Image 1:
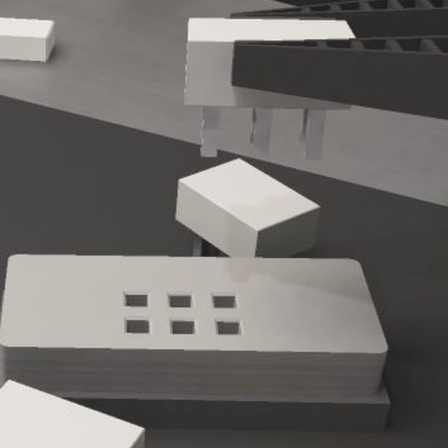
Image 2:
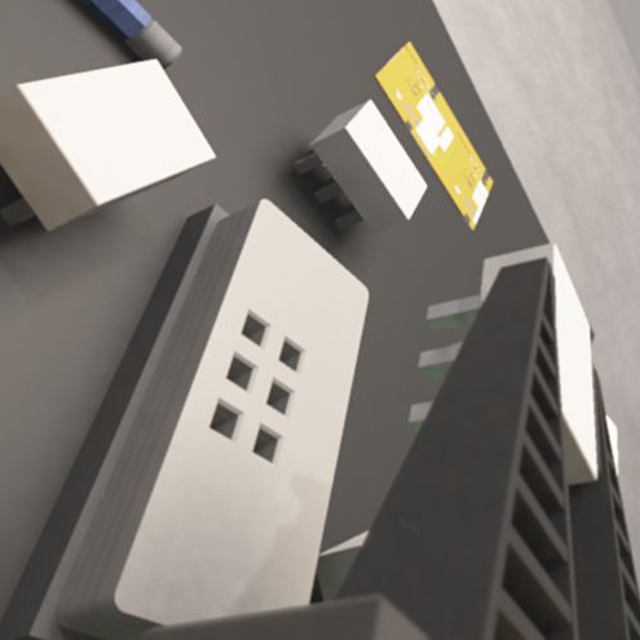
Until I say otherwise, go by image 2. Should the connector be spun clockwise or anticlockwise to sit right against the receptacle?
anticlockwise

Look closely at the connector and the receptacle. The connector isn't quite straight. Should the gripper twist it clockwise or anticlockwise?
anticlockwise

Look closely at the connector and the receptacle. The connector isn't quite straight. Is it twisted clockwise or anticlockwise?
clockwise

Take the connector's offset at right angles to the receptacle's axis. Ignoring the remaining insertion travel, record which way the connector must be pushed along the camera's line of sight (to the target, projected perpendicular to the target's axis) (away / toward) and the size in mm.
Away, 9.2 mm

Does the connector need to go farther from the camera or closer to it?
Farther from the camera, by 9.2 mm.

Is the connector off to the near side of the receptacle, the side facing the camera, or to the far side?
near

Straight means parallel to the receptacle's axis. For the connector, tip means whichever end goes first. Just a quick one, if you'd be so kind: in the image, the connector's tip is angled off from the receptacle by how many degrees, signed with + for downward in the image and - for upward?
-7°

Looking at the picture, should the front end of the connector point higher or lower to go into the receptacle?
lower

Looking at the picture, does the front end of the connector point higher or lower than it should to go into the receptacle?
higher

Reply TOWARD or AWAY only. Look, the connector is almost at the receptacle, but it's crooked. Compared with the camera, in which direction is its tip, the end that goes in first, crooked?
TOWARD

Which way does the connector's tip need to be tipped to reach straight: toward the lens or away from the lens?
Away from the lens, by 8°.

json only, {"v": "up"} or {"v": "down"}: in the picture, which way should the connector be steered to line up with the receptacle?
{"v": "up"}

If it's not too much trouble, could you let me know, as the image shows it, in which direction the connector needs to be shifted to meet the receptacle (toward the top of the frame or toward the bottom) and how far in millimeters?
Toward the top of the frame, 11.8 mm

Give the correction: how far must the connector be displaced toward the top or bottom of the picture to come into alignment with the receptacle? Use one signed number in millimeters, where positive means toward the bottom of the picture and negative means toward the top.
-11.8 mm
